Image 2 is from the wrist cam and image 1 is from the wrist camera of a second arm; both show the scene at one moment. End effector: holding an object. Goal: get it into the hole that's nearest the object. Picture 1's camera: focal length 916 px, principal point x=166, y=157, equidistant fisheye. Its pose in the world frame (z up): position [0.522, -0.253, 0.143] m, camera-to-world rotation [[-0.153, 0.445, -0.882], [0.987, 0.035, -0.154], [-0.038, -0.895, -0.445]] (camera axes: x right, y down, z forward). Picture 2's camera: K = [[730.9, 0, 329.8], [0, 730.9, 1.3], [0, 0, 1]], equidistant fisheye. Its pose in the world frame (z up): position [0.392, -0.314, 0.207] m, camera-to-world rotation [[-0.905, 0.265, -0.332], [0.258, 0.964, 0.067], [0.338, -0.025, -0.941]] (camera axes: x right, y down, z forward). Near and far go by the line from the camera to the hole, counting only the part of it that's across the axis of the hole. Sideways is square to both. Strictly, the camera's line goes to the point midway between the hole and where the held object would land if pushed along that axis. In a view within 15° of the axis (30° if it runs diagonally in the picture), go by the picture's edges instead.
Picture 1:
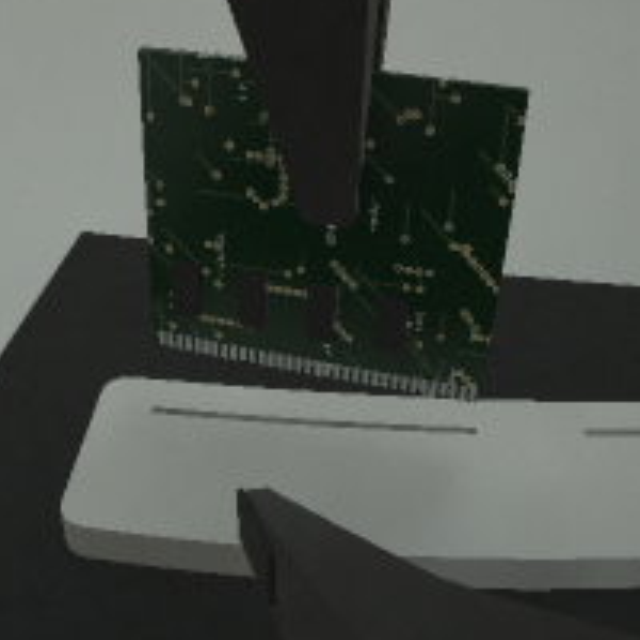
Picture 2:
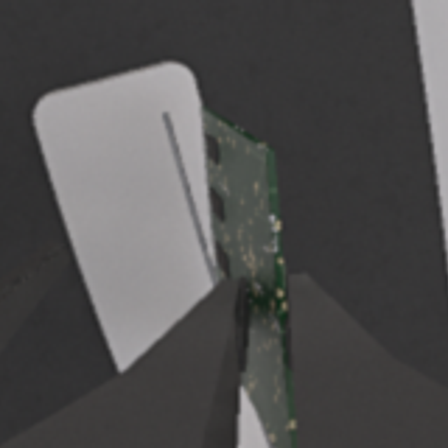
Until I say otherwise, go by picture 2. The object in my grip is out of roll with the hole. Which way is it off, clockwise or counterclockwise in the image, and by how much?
Clockwise, by 11°.
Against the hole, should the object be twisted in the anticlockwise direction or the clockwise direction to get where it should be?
anticlockwise
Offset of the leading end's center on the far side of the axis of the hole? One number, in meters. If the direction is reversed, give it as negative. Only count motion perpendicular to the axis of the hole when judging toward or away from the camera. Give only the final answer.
-0.0006
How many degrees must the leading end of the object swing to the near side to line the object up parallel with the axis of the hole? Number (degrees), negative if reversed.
0
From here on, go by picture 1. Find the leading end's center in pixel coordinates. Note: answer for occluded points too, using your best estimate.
x=311, y=372
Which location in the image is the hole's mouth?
x=314, y=422
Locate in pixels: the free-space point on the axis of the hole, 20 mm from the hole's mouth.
x=319, y=349
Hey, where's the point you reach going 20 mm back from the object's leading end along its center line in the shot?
x=316, y=293
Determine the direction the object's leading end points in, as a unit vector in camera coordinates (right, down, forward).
[0.04, 0.90, 0.44]
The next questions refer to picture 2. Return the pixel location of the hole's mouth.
x=199, y=230
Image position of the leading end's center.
x=214, y=235
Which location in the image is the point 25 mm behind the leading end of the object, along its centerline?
x=234, y=264
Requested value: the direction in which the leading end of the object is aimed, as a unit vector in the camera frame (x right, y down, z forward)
[-0.34, 0.03, 0.94]
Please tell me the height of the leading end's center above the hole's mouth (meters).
0.0117 m
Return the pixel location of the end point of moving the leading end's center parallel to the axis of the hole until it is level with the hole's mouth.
x=206, y=223
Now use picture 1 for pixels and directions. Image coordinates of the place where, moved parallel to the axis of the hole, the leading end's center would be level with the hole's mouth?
x=308, y=414
